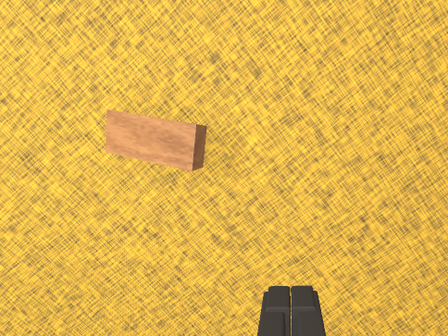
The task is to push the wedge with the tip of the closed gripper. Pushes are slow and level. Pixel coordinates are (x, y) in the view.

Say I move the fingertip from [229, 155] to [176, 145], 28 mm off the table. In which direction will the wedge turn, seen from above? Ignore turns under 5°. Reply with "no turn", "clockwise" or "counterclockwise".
no turn
